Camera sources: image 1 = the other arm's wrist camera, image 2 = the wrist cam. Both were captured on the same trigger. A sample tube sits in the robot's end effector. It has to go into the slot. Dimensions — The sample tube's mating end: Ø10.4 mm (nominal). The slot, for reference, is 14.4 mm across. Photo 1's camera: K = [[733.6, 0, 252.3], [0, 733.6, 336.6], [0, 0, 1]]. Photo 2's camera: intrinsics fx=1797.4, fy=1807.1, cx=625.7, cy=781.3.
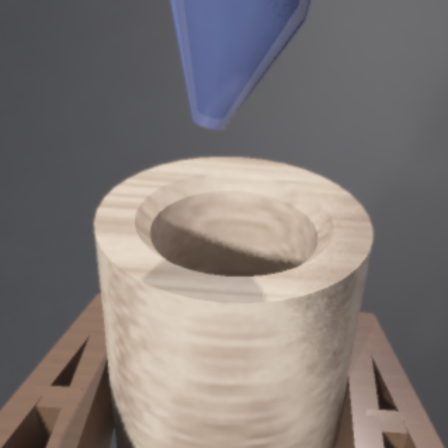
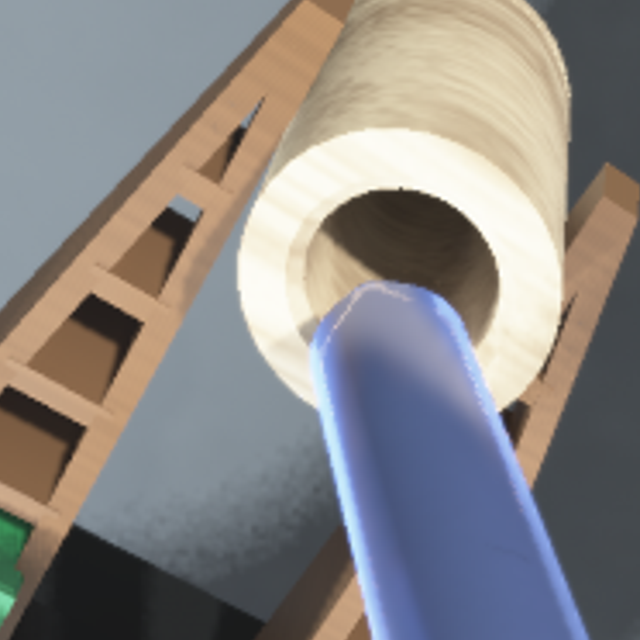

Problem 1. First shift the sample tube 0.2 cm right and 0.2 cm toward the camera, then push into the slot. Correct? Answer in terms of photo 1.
No. Tilt the sample tube's tail end 12° left and 6° toward the camera, pivoting on its tip. Then make that move, and guide it straight in.
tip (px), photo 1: [209, 123]
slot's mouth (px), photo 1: [234, 219]
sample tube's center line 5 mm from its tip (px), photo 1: [223, 59]
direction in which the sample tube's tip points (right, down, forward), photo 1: [-0.25, 0.81, 0.54]
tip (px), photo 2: [371, 299]
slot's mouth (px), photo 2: [400, 291]
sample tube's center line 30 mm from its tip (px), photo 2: [442, 523]
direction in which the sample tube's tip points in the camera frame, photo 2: [-0.24, -0.62, 0.75]
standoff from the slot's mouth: 0.8 cm
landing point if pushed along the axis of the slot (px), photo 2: [382, 254]
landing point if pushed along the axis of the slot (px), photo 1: [207, 207]
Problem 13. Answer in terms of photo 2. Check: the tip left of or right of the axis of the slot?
left
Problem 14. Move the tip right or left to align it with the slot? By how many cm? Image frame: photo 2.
right, 0.2 cm
